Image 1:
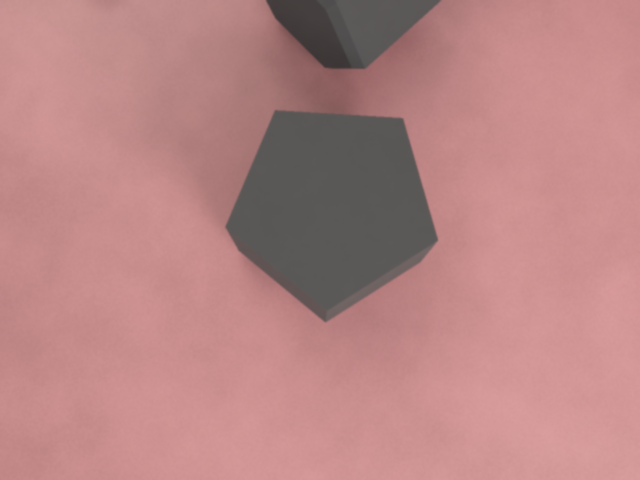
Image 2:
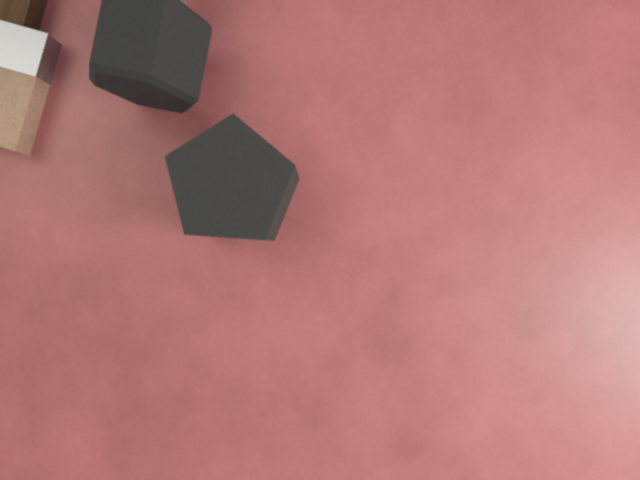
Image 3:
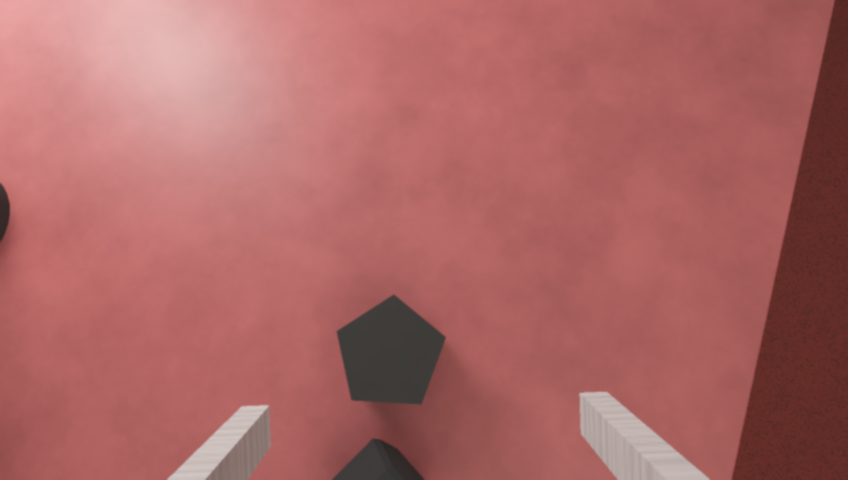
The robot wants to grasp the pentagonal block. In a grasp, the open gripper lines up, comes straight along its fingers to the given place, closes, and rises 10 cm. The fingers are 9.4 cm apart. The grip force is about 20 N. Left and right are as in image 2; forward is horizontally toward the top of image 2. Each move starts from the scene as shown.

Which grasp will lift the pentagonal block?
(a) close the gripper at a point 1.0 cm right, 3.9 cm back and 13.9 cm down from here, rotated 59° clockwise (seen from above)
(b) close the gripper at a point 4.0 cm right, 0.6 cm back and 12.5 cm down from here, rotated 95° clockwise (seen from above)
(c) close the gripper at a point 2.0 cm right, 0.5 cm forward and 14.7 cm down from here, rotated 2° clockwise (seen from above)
(c)
